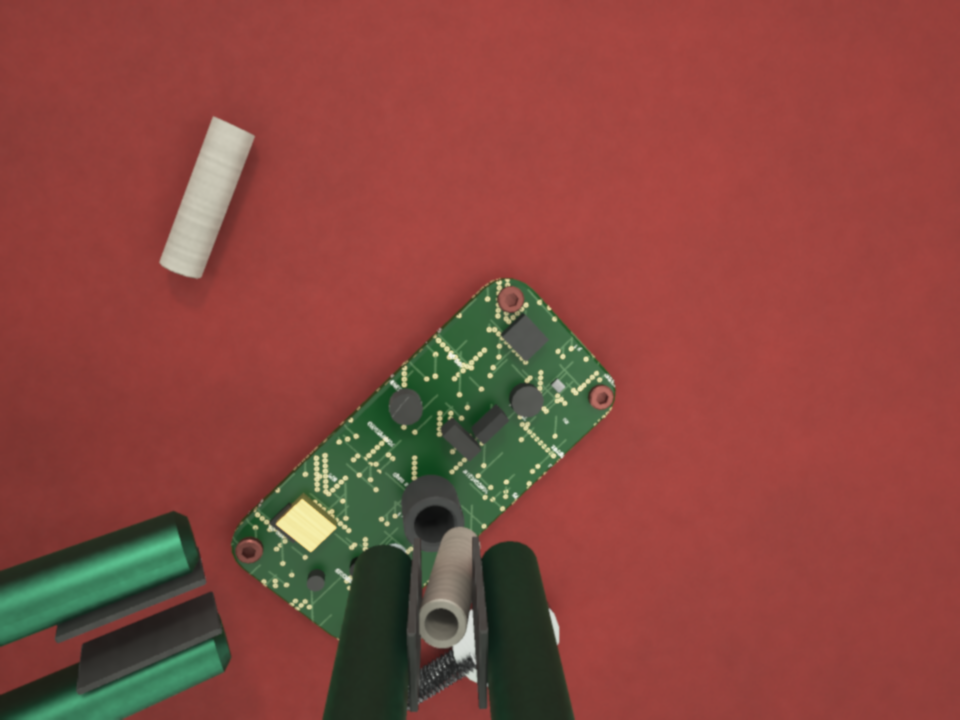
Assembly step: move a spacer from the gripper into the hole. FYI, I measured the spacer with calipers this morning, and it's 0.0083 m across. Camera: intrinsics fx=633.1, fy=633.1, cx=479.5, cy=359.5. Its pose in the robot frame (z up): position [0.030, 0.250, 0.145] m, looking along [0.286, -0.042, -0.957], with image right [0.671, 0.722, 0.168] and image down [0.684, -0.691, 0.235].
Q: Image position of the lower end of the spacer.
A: [460, 546]
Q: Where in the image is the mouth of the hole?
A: [434, 525]
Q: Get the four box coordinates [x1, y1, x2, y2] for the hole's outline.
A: [414, 506, 454, 544]
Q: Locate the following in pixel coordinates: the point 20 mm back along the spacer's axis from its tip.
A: [449, 591]
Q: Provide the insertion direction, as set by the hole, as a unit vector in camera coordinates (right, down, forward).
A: [-0.17, -0.23, 0.96]
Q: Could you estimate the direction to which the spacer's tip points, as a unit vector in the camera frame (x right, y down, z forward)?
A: [0.07, -0.11, 0.99]
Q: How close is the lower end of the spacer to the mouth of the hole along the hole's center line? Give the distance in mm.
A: 9.5 mm
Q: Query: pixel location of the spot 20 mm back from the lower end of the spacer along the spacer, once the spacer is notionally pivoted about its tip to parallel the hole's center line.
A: [476, 603]
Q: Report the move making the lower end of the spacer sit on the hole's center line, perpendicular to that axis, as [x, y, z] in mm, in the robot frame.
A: [-3.1, -3.3, 0.0]
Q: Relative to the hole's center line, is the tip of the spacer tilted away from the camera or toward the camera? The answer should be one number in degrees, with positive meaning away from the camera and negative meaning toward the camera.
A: 10
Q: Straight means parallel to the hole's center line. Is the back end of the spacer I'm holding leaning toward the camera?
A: Yes.
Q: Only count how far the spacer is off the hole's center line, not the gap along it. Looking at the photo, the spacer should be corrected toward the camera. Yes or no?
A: Yes
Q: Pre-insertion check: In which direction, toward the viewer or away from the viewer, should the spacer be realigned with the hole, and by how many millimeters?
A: Toward the viewer, 0.9 mm
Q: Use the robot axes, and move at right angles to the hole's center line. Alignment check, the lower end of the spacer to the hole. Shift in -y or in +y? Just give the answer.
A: -y
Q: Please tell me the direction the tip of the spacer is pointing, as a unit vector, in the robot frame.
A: [0.26, 0.08, -0.96]
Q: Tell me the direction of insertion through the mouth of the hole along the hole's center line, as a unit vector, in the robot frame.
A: [0.00, 0.00, -1.00]
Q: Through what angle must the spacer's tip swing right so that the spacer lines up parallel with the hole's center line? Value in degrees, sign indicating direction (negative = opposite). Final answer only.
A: -12
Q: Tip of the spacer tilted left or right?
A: Right
